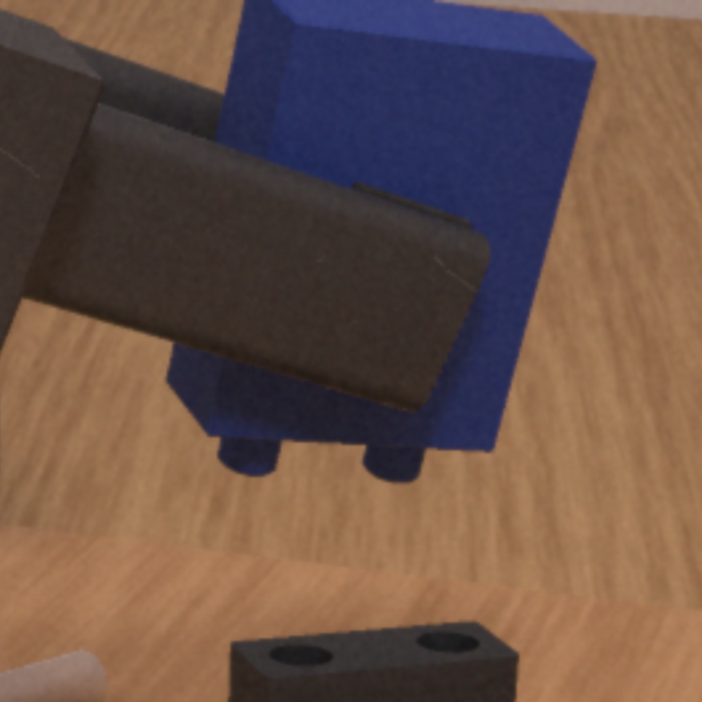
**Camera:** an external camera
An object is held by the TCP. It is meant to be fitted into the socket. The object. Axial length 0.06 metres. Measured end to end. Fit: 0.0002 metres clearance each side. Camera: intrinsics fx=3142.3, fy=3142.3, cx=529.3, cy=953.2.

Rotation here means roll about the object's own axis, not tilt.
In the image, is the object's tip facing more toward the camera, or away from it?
away
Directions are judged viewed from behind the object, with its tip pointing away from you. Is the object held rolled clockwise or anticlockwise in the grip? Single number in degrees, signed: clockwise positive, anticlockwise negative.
-0.1
